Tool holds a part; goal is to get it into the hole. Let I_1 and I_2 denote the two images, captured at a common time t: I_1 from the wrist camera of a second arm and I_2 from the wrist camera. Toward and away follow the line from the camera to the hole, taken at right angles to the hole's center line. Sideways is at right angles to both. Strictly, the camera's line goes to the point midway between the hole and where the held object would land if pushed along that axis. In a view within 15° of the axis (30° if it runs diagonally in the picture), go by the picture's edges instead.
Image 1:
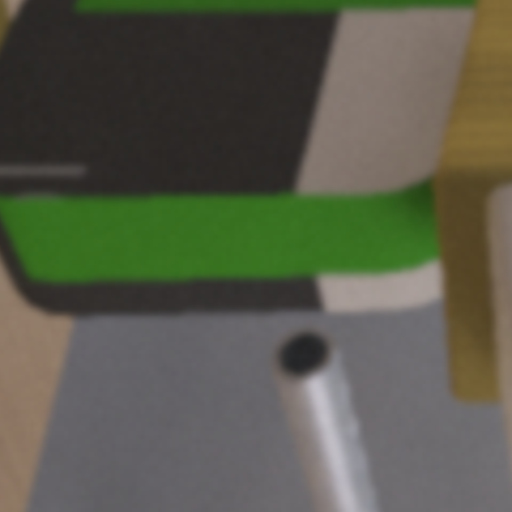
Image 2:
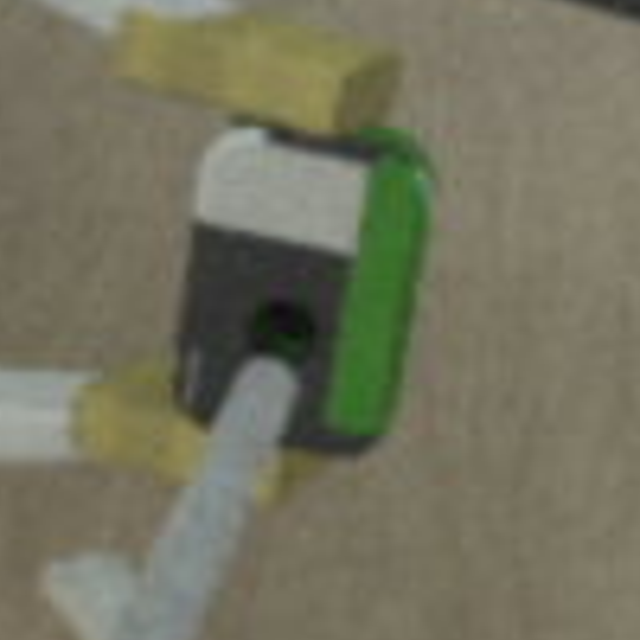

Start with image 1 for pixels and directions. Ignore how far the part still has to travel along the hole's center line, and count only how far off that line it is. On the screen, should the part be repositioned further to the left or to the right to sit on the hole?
It should be repositioned further to the left.
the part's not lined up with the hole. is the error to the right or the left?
to the right
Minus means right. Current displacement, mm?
-2.9 mm
